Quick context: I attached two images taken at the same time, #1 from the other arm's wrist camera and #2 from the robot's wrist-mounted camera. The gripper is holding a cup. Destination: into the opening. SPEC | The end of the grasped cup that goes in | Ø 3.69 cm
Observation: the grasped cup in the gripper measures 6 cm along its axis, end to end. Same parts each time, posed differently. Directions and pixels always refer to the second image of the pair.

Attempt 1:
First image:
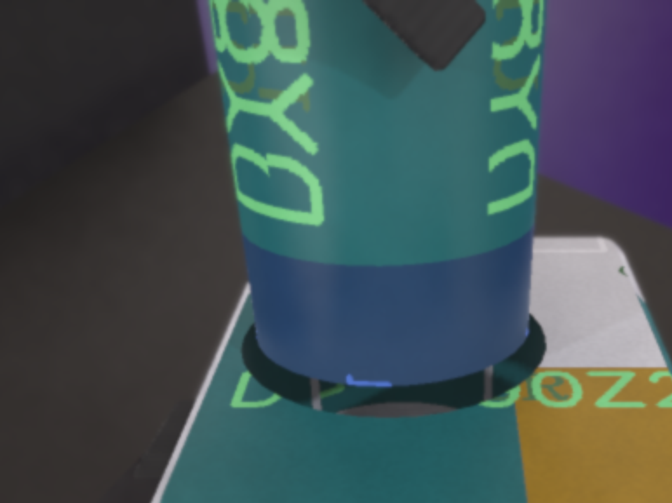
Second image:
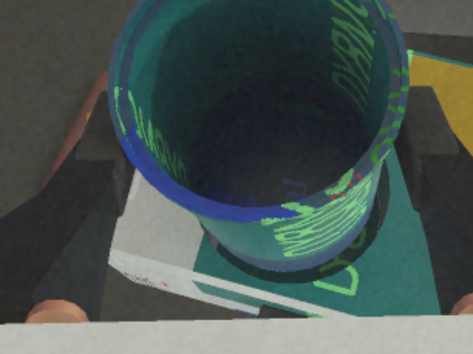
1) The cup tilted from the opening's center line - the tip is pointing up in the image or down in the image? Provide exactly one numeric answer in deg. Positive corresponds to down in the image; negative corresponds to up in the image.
0.1
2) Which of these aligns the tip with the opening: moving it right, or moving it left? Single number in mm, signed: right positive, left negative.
1
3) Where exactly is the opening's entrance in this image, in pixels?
[291, 184]
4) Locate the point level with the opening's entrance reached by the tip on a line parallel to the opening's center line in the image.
[286, 184]
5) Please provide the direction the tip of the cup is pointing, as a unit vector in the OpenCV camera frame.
[0.08, 0.33, 0.94]
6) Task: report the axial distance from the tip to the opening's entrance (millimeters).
1 mm

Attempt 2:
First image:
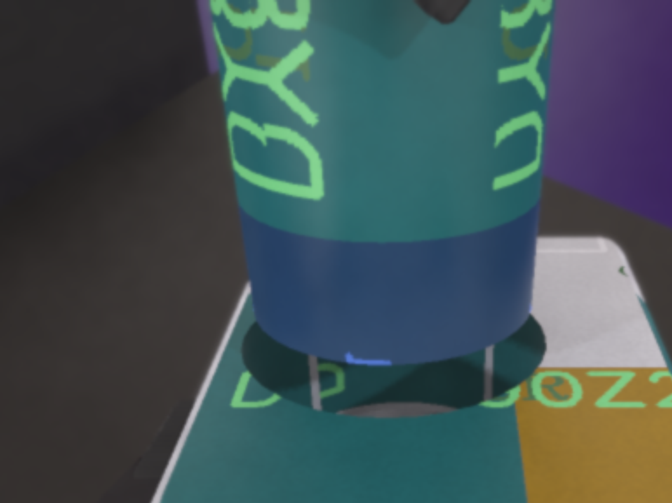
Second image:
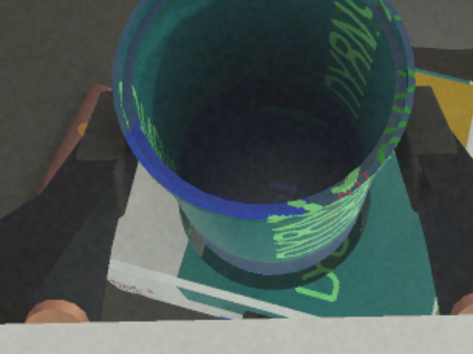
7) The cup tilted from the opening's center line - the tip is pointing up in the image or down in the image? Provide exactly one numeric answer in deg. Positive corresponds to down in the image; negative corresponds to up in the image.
0.0
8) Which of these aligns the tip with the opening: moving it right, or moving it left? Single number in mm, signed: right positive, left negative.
0
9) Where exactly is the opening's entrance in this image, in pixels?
[274, 192]
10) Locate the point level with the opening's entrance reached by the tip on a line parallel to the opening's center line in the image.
[274, 193]
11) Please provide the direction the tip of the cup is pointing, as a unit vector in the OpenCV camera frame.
[0.02, 0.34, 0.94]
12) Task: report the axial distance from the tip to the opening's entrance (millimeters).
6 mm

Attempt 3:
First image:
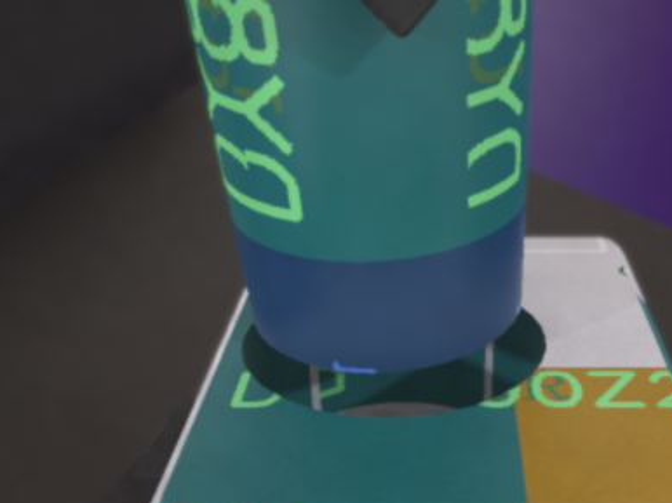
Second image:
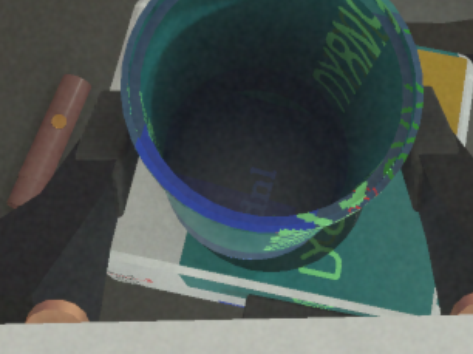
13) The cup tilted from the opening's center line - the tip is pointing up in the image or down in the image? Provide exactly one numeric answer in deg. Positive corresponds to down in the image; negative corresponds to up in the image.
-3.1
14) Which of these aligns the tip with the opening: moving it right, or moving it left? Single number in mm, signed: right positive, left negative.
4
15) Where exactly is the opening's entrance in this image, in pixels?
[271, 175]
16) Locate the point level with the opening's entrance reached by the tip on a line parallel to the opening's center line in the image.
[253, 176]
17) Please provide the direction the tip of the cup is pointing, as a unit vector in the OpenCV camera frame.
[-0.08, 0.27, 0.96]
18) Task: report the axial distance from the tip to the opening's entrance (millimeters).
4 mm

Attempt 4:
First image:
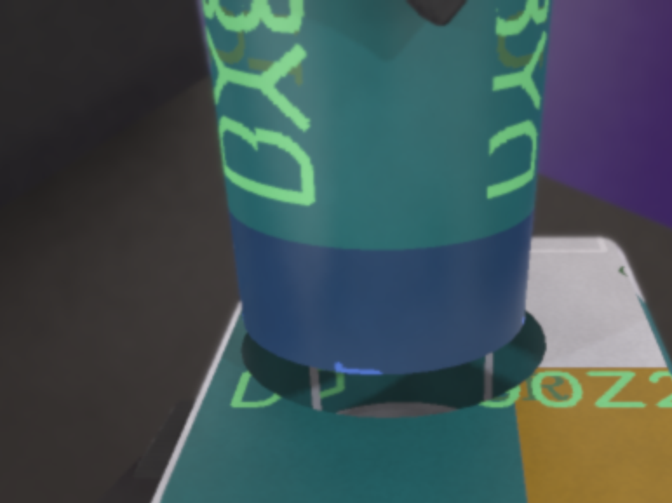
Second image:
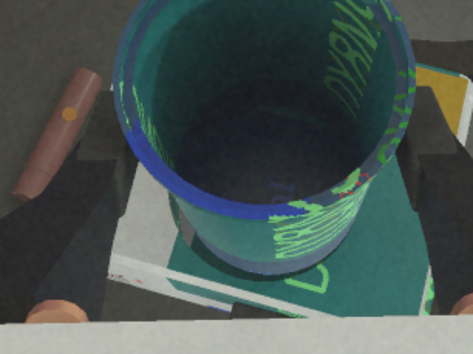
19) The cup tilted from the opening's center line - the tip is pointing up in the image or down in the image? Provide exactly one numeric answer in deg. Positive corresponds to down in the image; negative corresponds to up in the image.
1.1
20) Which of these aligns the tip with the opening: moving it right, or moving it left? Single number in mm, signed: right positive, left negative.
-2
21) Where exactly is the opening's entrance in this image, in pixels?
[264, 184]
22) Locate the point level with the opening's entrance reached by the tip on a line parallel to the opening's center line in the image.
[271, 191]
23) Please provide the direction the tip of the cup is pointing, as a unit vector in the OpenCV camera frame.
[0.01, 0.34, 0.94]
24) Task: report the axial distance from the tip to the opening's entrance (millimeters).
5 mm

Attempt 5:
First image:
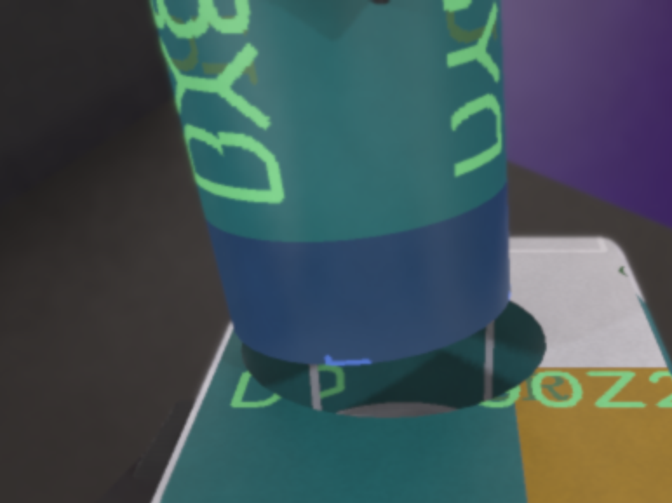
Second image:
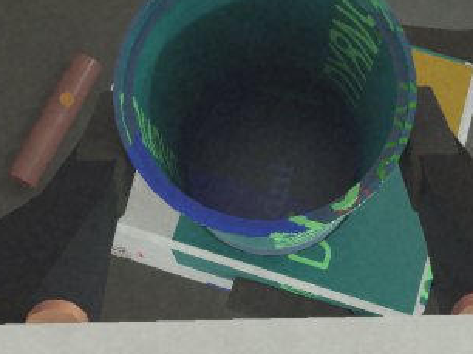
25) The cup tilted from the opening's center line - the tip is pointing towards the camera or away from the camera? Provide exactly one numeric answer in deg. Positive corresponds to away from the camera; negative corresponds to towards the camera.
4.9
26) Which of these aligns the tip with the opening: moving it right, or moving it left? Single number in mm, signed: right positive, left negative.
0
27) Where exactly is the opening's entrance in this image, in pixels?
[270, 161]
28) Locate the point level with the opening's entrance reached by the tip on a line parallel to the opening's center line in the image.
[270, 174]
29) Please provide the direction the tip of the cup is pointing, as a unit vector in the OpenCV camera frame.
[0.01, 0.25, 0.97]
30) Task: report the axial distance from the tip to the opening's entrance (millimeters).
6 mm
